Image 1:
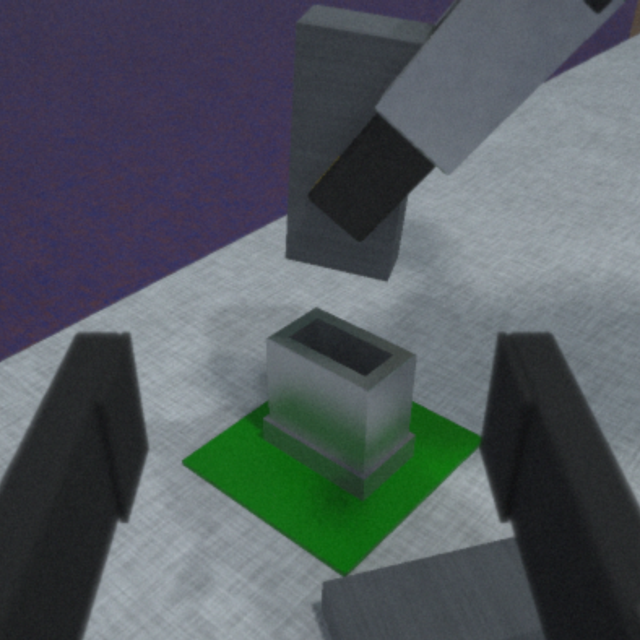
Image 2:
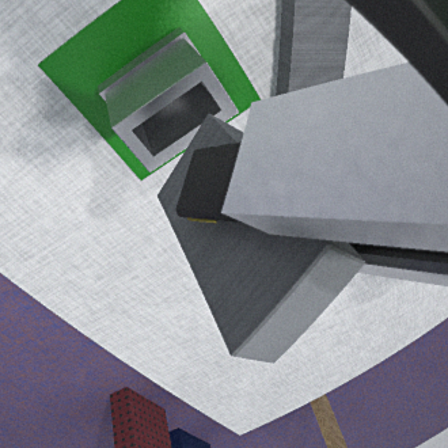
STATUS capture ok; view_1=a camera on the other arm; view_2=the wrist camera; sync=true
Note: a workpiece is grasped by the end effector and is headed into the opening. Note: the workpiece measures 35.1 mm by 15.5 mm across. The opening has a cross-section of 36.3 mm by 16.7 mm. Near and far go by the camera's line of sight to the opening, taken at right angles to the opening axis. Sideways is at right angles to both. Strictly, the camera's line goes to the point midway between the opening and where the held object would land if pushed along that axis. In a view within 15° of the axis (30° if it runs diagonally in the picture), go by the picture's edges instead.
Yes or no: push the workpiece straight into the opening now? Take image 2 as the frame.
No. Swing the workpiece's rear end 5.3 deg left, pivoting on its leading end. Roll it 24.2 deg clockwise, as seen from its rear end. Then guide it straight in.
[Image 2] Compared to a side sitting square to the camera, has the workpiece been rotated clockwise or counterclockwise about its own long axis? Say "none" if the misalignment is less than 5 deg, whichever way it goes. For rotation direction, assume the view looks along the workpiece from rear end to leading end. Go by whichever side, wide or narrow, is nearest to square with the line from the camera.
counterclockwise
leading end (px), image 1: [342, 259]
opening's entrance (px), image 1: [340, 345]
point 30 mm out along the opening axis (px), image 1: [342, 274]
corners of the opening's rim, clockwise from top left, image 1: [288, 337], [317, 318], [394, 355], [365, 376]
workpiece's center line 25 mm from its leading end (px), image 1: [349, 191]
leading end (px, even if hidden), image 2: [198, 162]
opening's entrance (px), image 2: [177, 119]
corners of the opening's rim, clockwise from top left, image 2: [131, 130], [202, 80], [221, 110], [153, 156]
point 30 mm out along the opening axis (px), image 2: [194, 154]
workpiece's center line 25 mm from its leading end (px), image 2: [224, 199]
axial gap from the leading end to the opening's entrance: 36.0 mm
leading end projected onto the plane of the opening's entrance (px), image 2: [177, 120]
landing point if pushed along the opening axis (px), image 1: [339, 346]
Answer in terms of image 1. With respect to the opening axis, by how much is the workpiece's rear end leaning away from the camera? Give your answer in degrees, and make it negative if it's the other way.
-3.6
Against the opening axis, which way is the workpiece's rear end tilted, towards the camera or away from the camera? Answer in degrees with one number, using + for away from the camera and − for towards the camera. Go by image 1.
-3.6
